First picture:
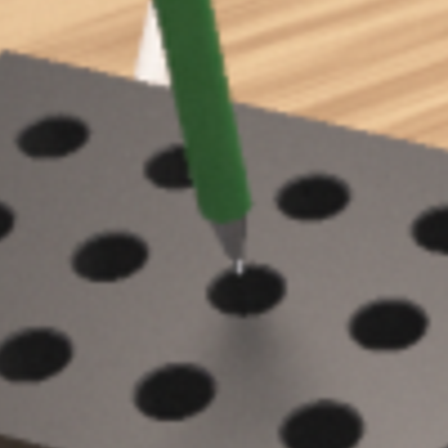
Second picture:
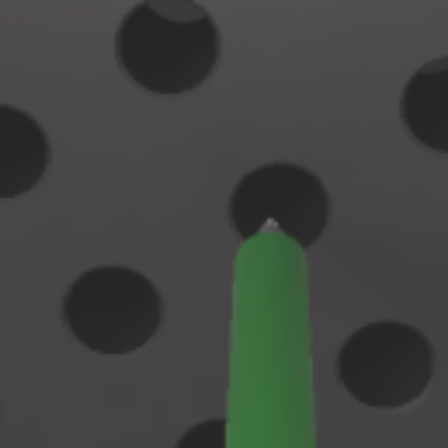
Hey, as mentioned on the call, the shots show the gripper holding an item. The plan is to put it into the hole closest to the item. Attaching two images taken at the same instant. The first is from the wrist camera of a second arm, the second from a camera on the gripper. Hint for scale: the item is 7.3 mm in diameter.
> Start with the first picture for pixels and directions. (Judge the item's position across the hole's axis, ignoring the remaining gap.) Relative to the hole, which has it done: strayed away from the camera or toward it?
away
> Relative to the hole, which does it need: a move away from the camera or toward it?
toward
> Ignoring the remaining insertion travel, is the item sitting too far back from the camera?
Yes.
